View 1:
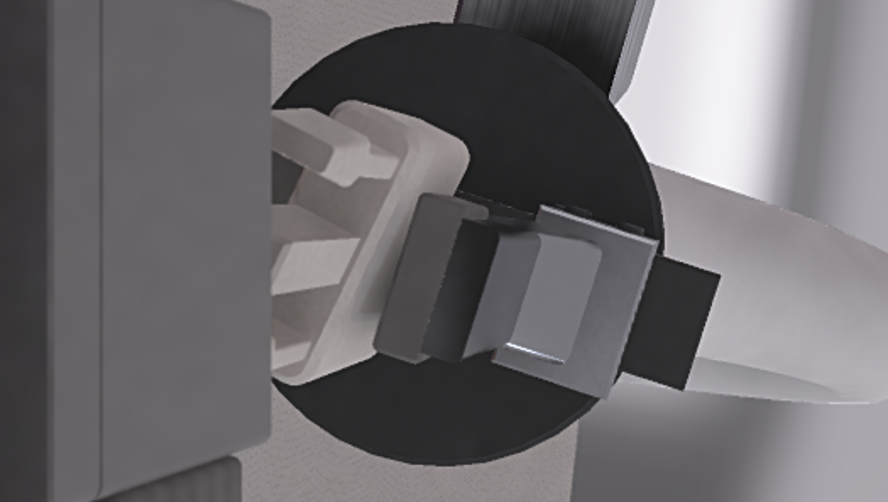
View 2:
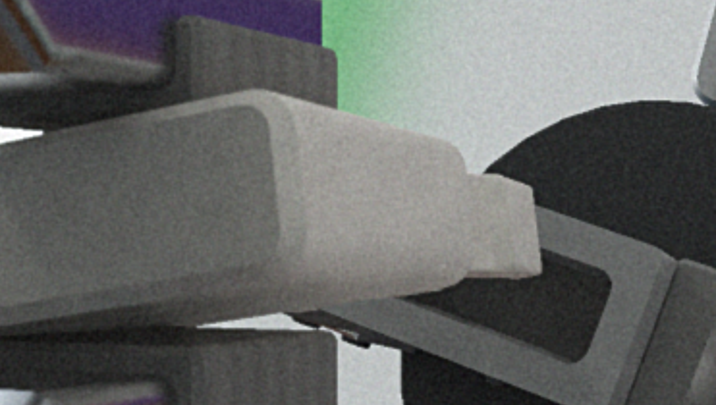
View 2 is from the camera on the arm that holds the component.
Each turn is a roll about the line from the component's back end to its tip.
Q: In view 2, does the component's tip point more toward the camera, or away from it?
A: Away

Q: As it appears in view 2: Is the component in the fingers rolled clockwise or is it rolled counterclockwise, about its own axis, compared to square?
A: Counterclockwise

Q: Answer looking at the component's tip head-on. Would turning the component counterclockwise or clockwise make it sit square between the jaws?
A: Counterclockwise
